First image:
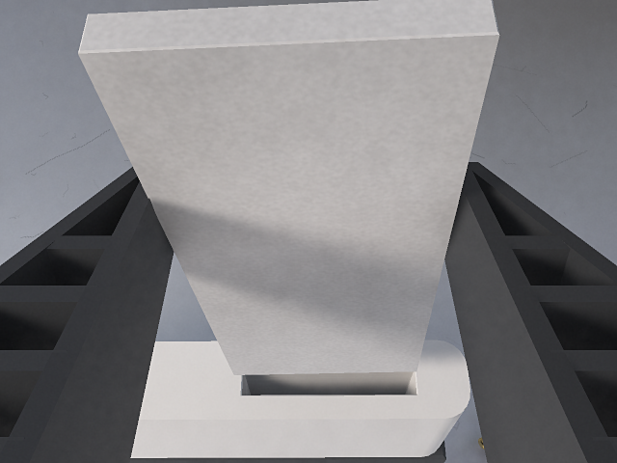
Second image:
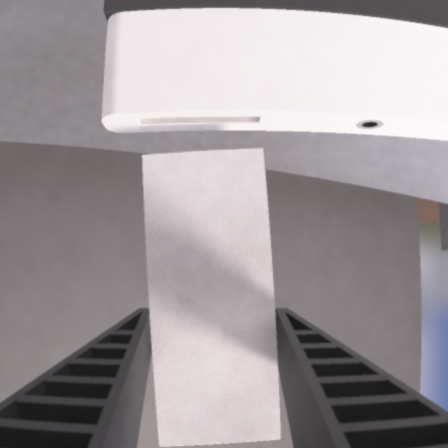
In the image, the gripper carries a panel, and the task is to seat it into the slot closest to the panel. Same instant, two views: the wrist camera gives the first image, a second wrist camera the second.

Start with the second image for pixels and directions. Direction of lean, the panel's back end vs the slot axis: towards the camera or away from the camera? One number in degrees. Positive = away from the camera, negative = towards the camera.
0

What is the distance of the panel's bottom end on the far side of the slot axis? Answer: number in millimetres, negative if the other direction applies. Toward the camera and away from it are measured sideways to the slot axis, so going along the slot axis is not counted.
0.7

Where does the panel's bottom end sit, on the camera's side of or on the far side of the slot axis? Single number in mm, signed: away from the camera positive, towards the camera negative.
0.7

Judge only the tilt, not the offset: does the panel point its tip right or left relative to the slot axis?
Left

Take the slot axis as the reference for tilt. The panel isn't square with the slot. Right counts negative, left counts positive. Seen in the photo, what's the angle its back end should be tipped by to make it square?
3°
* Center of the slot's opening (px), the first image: (329, 381)
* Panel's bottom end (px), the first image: (324, 361)
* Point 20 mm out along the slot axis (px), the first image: (330, 351)
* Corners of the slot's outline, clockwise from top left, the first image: (243, 369), (414, 368), (416, 394), (241, 394)
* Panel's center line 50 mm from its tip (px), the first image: (312, 253)
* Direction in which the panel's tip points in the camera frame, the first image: [0.06, 0.51, 0.86]
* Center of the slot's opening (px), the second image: (199, 120)
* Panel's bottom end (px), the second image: (202, 153)
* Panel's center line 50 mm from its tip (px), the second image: (211, 303)
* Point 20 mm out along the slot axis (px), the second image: (199, 176)
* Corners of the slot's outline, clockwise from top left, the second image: (137, 119), (260, 117), (258, 123), (140, 125)
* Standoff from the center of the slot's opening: 11.5 mm
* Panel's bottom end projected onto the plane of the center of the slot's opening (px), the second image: (202, 121)
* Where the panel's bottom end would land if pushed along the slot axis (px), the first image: (324, 378)

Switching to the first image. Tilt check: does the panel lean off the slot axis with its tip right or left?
Right

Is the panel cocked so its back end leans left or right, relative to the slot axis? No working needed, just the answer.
Left
